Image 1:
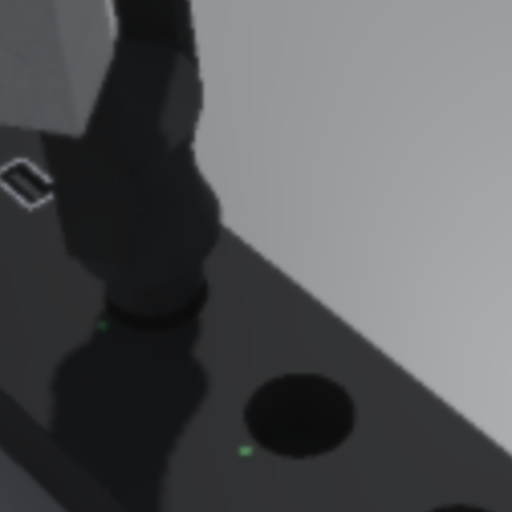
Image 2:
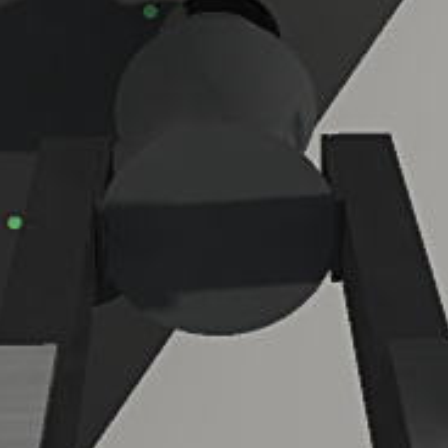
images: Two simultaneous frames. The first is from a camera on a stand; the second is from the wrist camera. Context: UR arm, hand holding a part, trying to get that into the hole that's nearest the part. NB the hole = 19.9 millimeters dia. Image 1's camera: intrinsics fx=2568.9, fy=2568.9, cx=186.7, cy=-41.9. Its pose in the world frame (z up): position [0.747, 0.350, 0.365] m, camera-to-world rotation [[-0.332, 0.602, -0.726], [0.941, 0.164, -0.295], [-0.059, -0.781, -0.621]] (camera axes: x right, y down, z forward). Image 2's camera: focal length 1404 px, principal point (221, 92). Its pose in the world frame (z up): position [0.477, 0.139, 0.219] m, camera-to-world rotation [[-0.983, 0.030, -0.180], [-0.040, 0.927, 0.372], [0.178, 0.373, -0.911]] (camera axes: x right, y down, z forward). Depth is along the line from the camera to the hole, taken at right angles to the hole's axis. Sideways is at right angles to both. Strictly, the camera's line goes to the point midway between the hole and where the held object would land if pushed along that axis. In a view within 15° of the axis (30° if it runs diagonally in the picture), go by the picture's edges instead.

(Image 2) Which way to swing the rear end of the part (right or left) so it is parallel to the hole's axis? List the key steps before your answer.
Tip at (214, 70)
50 mm back along its center line: (218, 229)
If it were straight, that would be at (288, 222)
The difference has a component of 65.0 px left
At about 8.5 px/mm, that's 65.0 / 8.5 = 7.6 mm
Its rear end leans asin(7.6 / 50) = 9° that way, so its tip points right
Answer: Right

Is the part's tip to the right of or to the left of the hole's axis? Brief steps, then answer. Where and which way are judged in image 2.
Tip at (214, 70), hole at (218, 49)
Gap along the axis ≈ 6.9 mm
Pushed straight in, it lands at (206, 54)
Its miss has a component of 13.0 px left
Scale that way ≈ 6.46 px/mm
Offset = 13.0 / 6.46 = 2.0 mm
Answer: Left

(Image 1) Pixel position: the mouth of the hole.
(156, 292)

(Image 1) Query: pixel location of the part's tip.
(153, 274)

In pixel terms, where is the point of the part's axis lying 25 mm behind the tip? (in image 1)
(138, 192)

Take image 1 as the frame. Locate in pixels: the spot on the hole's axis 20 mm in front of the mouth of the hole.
(148, 215)

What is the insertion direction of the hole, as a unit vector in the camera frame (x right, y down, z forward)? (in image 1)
[0.06, 0.78, 0.62]

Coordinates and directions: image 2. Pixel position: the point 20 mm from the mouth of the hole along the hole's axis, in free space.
(243, 98)

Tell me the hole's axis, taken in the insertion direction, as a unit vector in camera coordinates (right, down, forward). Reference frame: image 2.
[-0.18, -0.37, 0.91]

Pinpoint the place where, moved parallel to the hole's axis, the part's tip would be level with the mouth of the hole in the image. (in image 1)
(156, 300)
